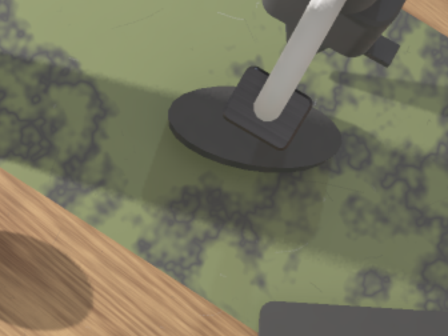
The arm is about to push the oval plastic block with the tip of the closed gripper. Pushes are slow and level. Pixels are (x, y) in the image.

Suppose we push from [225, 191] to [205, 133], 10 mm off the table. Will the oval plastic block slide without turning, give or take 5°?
No.
